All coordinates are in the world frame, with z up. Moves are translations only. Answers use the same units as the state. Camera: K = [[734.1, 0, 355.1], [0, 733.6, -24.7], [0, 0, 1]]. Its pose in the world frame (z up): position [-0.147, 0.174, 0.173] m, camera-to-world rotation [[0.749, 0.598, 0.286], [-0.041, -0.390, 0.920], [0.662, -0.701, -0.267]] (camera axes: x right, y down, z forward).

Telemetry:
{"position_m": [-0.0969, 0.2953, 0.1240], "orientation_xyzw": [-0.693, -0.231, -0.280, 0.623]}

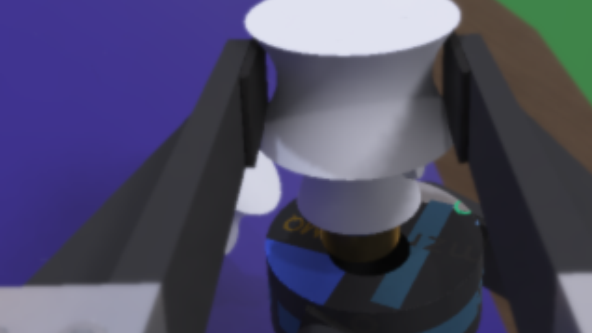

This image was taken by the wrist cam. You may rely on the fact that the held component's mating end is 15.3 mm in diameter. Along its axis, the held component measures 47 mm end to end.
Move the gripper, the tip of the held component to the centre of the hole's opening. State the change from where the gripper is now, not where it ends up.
[0.0029, -0.0003, -0.0006]

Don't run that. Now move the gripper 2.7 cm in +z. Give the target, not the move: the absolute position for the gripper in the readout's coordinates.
[-0.0969, 0.2953, 0.1510]

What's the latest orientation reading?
[-0.693, -0.231, -0.280, 0.623]
